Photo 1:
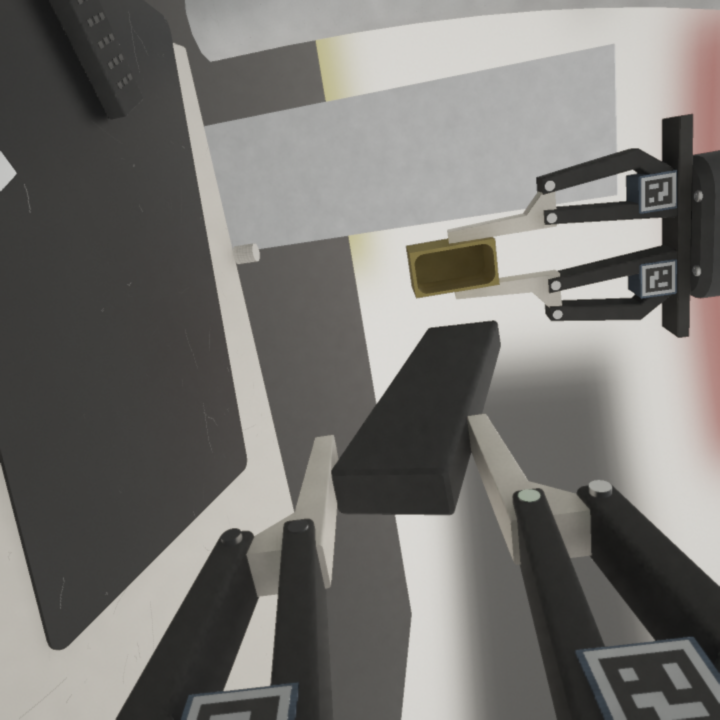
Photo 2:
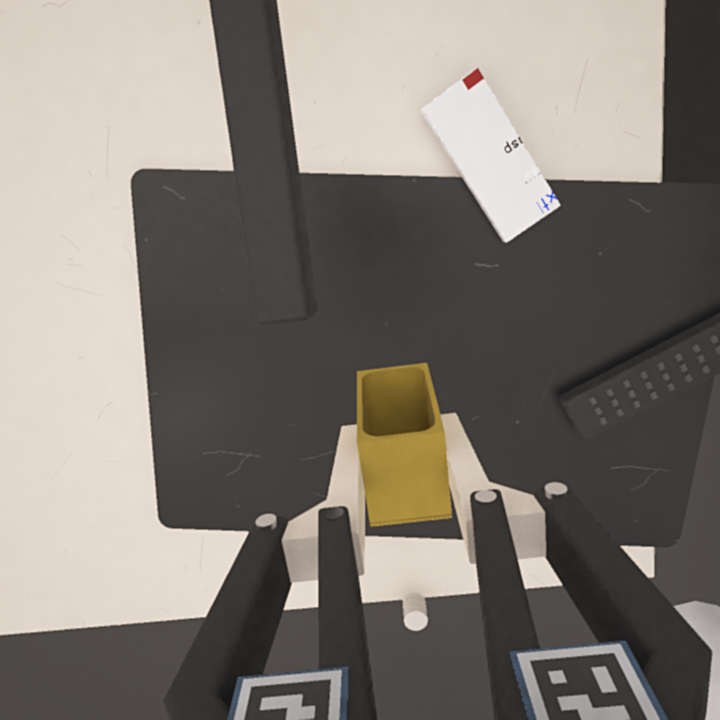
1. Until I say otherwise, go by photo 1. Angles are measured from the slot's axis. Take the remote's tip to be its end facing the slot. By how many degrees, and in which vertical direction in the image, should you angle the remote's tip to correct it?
3° down
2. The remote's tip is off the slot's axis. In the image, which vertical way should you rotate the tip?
Down
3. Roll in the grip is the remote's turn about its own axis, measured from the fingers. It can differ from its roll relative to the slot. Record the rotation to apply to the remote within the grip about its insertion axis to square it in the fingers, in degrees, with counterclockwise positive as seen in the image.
-3°
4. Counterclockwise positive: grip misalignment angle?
+3°
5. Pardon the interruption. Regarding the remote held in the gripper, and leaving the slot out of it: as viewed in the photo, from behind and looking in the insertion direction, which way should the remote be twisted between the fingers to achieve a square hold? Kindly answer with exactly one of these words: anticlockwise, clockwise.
clockwise
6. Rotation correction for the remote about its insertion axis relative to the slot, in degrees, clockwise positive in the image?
+2
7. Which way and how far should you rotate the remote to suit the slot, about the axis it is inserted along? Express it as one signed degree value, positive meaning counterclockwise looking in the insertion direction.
-2°
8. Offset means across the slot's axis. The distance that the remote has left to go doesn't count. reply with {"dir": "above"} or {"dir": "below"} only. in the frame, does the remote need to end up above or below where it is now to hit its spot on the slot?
{"dir": "above"}
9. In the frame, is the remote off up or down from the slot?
down
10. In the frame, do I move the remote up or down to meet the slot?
up
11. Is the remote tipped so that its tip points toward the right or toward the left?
Its tip points toward the right.
